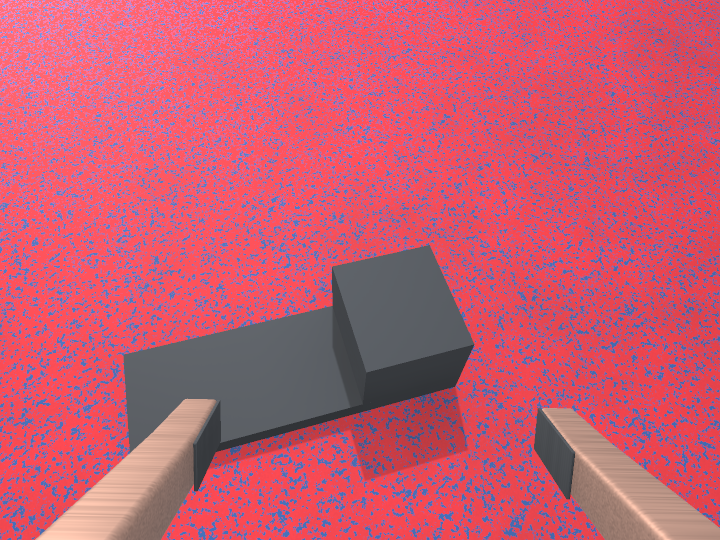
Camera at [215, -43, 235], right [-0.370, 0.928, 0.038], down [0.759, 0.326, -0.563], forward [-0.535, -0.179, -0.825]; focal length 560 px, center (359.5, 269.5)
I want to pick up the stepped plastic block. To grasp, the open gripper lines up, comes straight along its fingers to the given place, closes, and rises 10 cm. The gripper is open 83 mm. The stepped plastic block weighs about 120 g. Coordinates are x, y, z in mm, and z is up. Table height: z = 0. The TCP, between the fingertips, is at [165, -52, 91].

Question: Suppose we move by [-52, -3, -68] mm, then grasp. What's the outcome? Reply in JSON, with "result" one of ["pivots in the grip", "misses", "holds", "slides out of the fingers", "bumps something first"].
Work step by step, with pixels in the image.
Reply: Open fingertips: [305, 359] and [504, 364]
Their height above the table: 23 mm
Way in: clear.
The fingers overlap it by 23 mm from their tips.
Width at the pads: 46 mm
Once gripped, the pads press on it about 10° from head-on.
Weight: about 120 g
Center of mass: [345, 346]
The pads can hold that.
Answer: {"result": "holds"}

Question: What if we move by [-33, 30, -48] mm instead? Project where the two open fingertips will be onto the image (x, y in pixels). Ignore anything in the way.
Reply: [364, 413] and [596, 419]
